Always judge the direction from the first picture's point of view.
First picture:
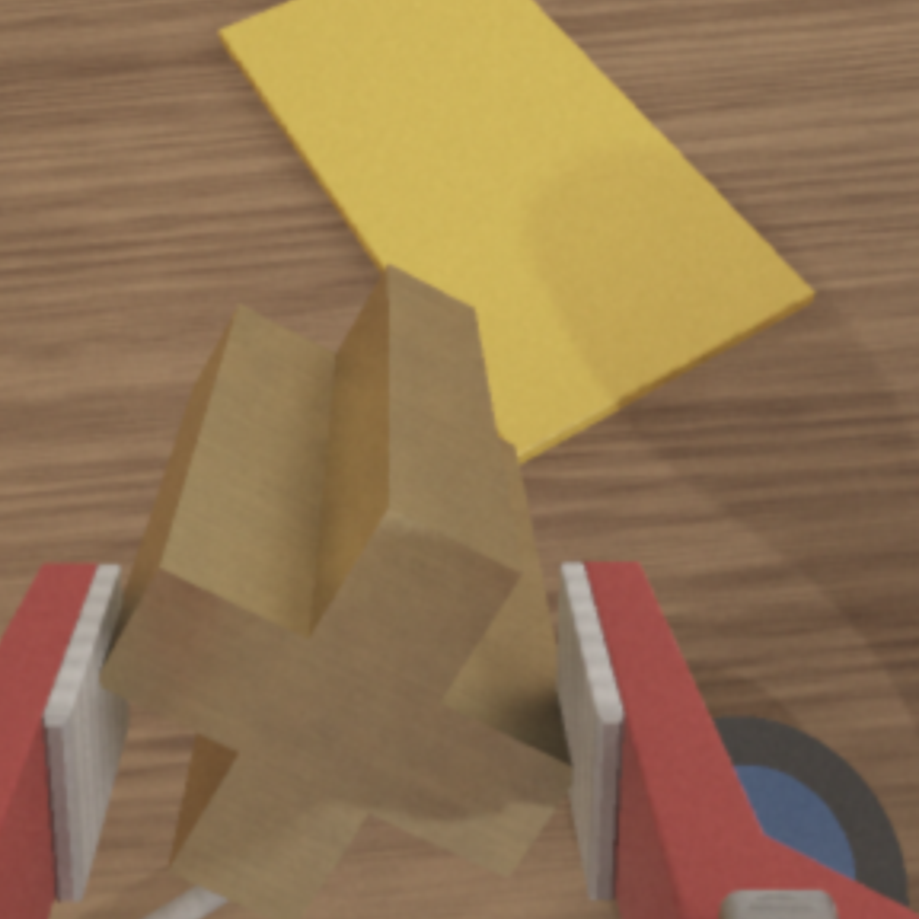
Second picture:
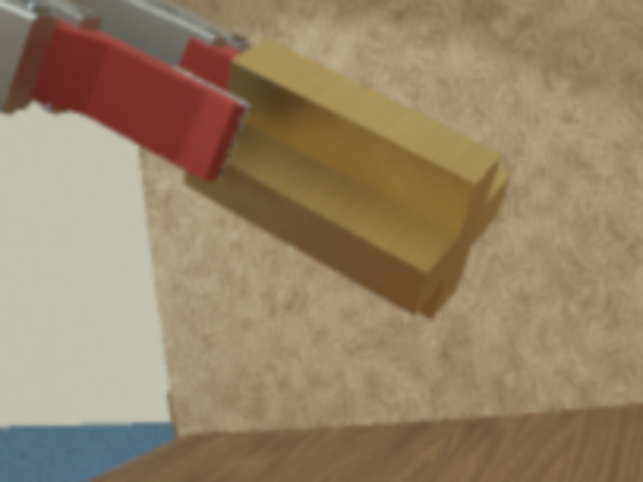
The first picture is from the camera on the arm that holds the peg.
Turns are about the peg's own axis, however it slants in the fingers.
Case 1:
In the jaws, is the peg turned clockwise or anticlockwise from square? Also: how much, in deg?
29° clockwise
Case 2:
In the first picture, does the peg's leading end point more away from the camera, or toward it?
Away
